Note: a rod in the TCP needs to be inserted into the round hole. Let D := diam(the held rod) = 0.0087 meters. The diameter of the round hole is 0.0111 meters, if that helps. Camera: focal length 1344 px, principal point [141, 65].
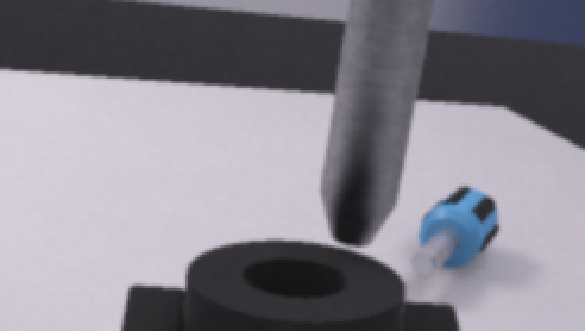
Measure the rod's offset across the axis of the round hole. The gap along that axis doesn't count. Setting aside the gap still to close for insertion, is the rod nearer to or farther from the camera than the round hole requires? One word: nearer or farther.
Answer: farther
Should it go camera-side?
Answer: Yes.
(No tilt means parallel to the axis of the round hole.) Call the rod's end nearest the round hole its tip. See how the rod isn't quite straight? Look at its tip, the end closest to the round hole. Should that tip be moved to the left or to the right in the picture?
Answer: Right
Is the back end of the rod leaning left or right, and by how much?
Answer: Right, 5°
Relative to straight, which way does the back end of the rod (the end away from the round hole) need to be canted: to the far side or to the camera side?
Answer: Far side
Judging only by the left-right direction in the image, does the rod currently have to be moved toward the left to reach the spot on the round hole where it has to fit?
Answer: Yes
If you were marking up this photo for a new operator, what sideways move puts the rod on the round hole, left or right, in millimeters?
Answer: Left, 5.7 mm
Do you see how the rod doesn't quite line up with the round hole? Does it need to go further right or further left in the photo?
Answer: It needs to go further left.
